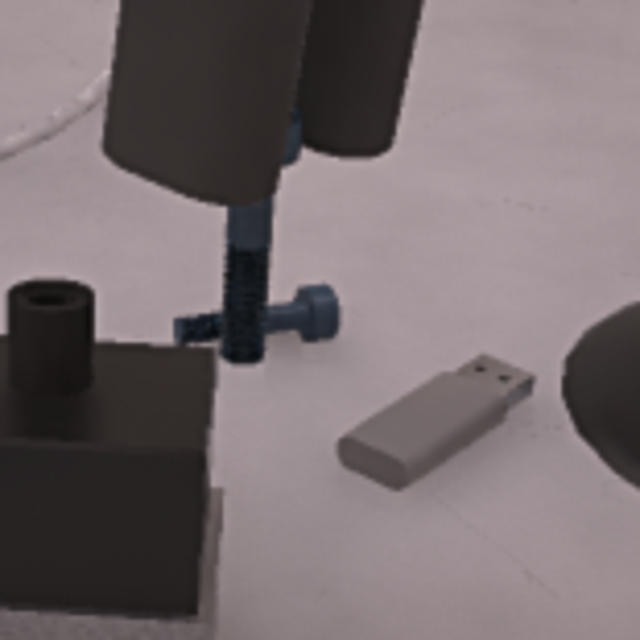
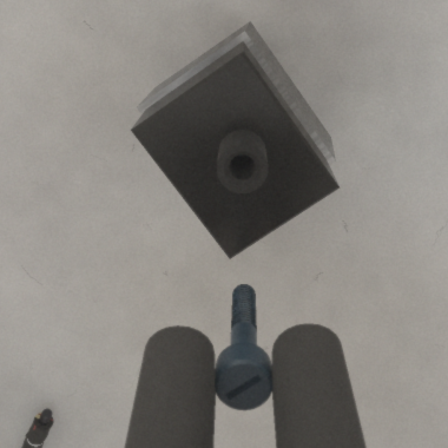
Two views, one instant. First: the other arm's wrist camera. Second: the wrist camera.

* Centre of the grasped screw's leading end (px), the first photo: [242, 357]
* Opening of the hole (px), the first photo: [50, 294]
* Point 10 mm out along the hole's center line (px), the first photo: [51, 225]
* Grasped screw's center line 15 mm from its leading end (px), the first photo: [248, 247]
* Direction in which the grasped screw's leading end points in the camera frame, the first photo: [-0.02, 0.90, 0.44]
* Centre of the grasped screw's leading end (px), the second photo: [244, 294]
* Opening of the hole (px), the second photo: [242, 169]
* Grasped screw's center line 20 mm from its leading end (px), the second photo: [243, 345]
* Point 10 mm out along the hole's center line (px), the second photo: [242, 183]
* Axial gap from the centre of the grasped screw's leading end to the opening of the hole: 0.2 mm
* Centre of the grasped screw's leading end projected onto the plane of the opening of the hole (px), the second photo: [244, 293]
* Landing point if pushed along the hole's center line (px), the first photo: [242, 358]
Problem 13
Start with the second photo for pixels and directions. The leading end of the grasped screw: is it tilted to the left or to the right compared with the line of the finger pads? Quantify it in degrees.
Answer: Right, 1°
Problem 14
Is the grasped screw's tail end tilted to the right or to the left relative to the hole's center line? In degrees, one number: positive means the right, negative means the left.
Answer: 0
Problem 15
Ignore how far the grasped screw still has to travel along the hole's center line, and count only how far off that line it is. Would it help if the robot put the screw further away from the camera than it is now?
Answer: No
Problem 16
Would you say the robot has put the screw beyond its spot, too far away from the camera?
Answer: Yes
